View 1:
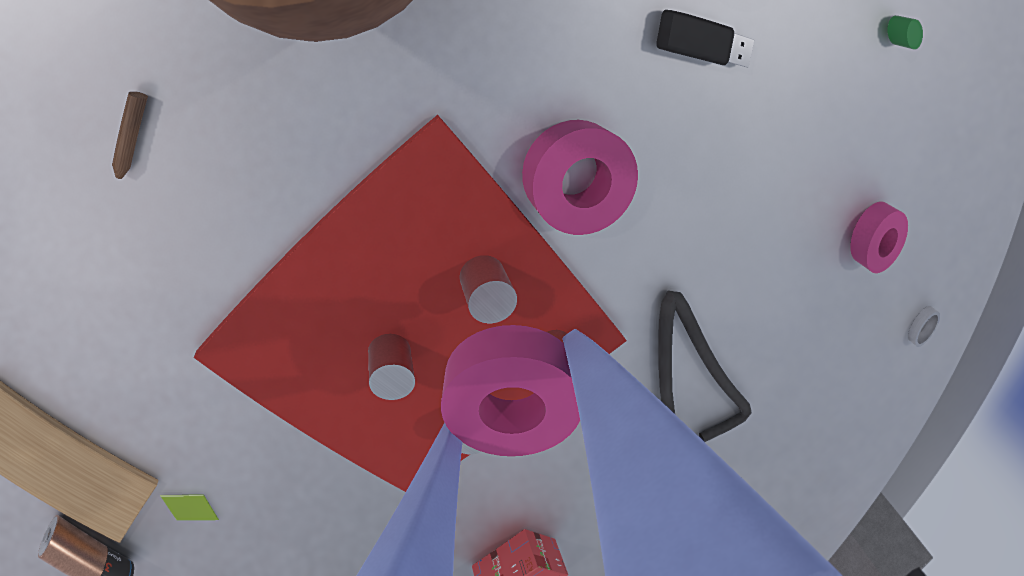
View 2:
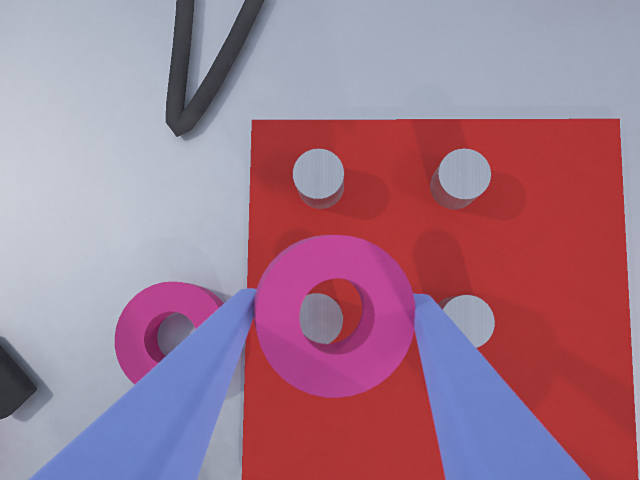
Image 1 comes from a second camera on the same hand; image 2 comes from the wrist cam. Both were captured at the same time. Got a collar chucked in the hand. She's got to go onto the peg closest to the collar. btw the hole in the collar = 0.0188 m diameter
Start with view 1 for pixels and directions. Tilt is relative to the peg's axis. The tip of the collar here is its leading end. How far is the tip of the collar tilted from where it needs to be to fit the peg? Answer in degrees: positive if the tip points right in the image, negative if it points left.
+13.1°

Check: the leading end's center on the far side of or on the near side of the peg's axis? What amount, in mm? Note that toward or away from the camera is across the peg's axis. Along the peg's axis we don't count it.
5 mm to the far side

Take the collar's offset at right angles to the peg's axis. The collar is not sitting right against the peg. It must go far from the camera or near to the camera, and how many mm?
Near to the camera, by 5 mm.

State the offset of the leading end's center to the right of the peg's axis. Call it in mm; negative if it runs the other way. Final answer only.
-3

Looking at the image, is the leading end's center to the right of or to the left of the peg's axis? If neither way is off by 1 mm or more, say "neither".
left
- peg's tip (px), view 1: (493, 302)
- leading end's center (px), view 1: (511, 378)
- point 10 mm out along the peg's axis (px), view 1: (499, 318)
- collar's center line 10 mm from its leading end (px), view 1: (512, 401)
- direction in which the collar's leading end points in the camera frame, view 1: [-0.01, -0.53, 0.85]
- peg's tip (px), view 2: (316, 319)
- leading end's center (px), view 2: (328, 309)
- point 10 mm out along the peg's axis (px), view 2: (314, 320)
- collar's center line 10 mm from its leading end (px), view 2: (334, 314)
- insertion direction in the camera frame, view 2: [0.04, 0.12, 0.99]
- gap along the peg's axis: 34 mm
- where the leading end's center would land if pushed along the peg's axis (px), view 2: (331, 309)
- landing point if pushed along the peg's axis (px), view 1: (488, 316)

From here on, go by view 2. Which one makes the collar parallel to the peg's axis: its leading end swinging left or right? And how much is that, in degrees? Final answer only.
11.2° right

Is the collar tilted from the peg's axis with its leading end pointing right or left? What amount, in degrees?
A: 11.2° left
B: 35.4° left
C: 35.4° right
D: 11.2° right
A
